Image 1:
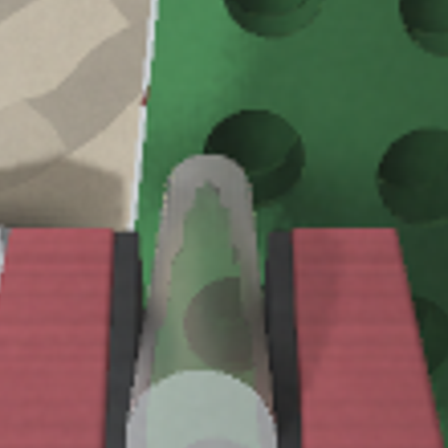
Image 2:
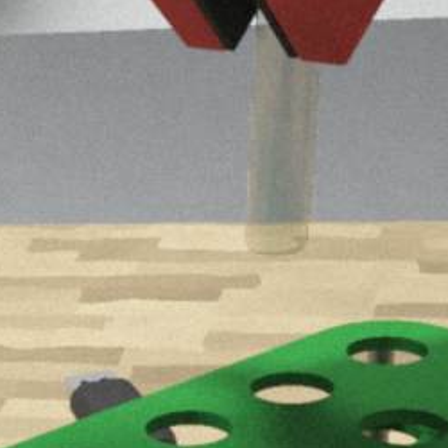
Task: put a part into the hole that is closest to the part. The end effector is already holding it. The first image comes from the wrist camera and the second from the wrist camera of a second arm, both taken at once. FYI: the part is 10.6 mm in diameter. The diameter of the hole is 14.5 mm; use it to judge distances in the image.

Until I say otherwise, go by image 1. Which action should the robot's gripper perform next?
Tilt the part's tail end 3 deg away from the camera, pivoting on its tip. Move the part 6 mm right and 3 mm away from the camera. Then slide it straight in.

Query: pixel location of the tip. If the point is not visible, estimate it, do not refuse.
[208, 194]

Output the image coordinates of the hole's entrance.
[253, 159]

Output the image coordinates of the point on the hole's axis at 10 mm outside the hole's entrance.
[255, 180]

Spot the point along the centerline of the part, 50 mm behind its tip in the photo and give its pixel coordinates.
[203, 354]

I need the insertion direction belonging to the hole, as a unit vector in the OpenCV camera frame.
[0.01, -0.16, 0.99]

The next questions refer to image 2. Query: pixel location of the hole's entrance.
[291, 387]

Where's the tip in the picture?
[275, 247]

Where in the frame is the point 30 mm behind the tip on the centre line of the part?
[287, 64]

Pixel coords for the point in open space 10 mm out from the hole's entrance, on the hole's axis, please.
[293, 332]

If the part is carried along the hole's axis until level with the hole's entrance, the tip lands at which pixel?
[272, 375]

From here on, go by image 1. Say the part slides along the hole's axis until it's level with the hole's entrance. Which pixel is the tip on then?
[210, 143]

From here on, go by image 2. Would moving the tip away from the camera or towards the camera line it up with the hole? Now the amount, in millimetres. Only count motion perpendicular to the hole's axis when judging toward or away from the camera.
towards, 6 mm

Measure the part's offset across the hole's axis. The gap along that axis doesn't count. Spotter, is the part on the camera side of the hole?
No

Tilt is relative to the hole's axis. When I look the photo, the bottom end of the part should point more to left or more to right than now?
right

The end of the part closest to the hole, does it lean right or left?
It leans left.
